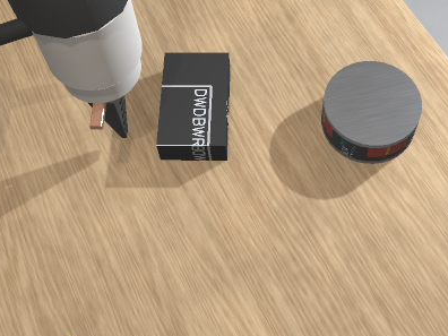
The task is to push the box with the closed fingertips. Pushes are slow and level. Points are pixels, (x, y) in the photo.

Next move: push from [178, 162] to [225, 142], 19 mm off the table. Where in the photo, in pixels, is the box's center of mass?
[195, 105]

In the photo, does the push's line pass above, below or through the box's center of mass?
Below it

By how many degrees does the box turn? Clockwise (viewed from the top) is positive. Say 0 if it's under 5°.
-18
